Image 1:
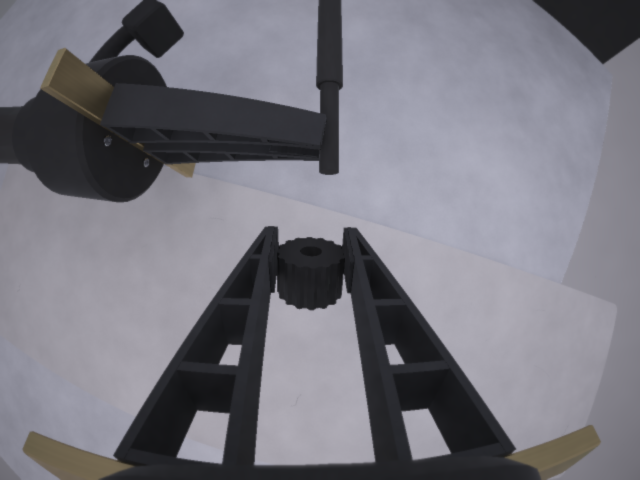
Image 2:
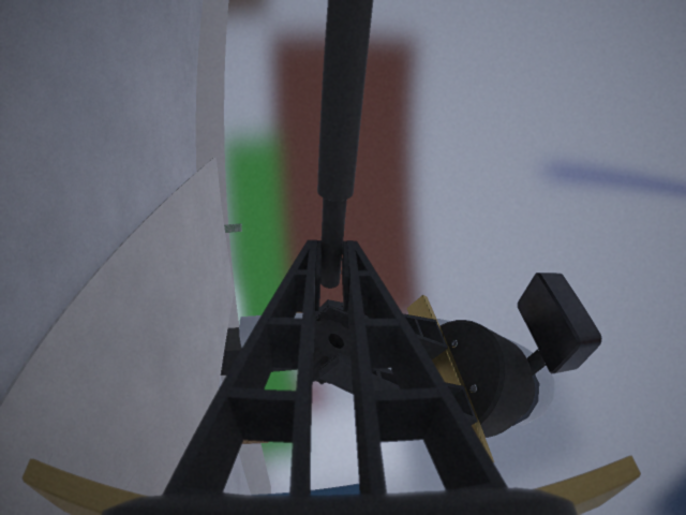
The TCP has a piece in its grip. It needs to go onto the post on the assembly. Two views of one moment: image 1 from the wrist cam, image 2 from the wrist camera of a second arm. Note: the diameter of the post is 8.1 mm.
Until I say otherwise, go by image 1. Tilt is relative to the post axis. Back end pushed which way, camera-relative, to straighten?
Toward the camera.
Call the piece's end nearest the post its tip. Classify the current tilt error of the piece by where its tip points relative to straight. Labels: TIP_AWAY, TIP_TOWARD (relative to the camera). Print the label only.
TIP_TOWARD
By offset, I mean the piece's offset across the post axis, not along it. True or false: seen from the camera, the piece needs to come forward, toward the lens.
False
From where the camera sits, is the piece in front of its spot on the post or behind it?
in front
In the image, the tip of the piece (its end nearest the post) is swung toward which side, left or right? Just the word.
right
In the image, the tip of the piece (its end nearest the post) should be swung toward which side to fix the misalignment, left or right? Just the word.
left
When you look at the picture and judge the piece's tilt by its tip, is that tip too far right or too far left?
The tip is too far right.
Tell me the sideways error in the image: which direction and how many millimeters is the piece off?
Left, 6.7 mm
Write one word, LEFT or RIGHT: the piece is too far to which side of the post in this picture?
LEFT
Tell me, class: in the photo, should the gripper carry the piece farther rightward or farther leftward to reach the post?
It should carry it farther rightward.
